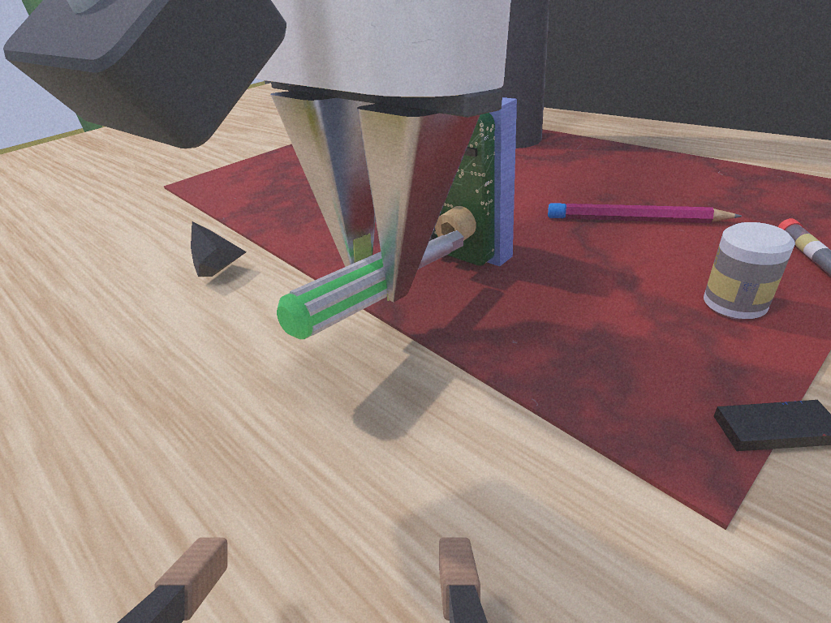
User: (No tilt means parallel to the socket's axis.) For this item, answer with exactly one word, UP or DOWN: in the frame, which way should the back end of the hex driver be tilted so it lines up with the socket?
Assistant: DOWN
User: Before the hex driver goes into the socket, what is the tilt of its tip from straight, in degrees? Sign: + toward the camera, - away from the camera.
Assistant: -5°
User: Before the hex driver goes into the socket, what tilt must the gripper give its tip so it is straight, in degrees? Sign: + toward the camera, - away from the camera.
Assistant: +5°
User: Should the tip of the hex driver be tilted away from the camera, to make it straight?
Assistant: No
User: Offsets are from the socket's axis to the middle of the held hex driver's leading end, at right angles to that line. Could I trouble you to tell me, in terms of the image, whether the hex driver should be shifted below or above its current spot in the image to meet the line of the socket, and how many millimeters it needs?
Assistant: Above, 6.0 mm
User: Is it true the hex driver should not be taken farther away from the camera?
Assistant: No
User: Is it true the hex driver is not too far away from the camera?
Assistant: Yes
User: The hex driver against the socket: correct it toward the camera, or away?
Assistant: away
